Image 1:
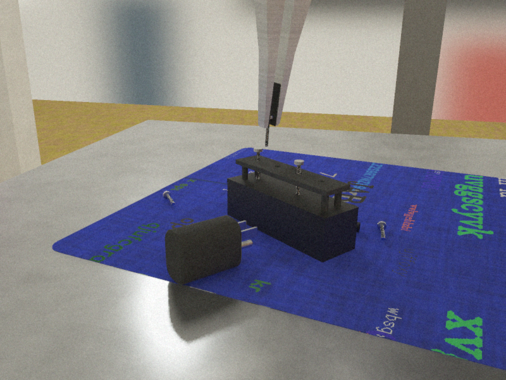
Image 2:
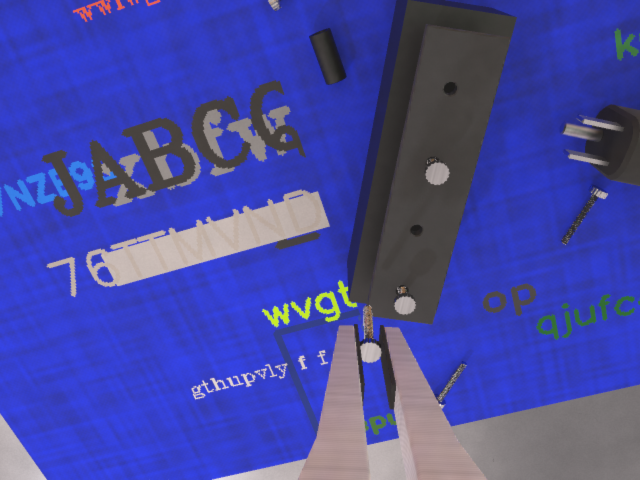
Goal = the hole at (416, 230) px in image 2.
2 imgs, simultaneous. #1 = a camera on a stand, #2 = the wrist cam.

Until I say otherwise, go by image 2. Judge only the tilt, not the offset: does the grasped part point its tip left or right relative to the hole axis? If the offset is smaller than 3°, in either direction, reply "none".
none
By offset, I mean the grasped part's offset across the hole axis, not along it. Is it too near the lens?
No
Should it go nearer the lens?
Yes
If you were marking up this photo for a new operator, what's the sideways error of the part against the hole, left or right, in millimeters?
Left, 20.6 mm
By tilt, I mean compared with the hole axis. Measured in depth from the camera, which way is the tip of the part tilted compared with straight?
Away from the camera
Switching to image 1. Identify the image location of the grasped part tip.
(266,146)
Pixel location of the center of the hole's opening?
(277,166)
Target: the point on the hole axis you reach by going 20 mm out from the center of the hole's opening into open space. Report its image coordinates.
(278,140)
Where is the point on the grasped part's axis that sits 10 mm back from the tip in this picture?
(267,134)
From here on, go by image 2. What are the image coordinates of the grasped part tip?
(367,308)
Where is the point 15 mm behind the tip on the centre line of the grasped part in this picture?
(368,332)
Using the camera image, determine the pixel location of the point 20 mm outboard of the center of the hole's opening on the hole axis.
(424,258)
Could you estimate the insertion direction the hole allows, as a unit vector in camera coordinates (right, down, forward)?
[0.02, -0.44, 0.90]
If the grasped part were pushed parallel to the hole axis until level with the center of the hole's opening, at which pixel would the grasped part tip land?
(366,295)
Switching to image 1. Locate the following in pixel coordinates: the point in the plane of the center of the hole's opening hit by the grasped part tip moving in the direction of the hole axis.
(266,156)
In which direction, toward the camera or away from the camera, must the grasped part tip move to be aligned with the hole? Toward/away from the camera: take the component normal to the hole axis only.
Toward
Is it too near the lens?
No
